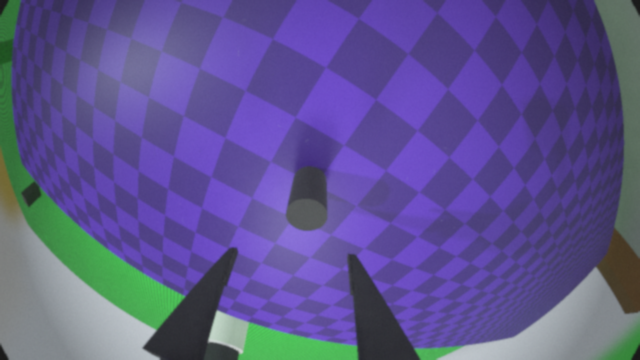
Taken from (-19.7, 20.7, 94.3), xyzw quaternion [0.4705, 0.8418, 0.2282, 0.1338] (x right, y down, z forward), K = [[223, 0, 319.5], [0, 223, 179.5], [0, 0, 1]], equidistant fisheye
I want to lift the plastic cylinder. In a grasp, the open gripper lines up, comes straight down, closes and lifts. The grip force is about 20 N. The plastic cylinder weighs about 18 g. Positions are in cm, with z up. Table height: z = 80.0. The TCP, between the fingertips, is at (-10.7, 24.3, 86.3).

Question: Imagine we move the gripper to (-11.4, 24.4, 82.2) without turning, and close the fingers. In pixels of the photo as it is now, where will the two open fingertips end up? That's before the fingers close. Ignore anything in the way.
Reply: (259, 200) and (349, 204)

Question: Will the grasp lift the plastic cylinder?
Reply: Yes

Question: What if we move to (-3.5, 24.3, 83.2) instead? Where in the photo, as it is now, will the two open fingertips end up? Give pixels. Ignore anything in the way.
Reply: (225, 266) and (293, 273)
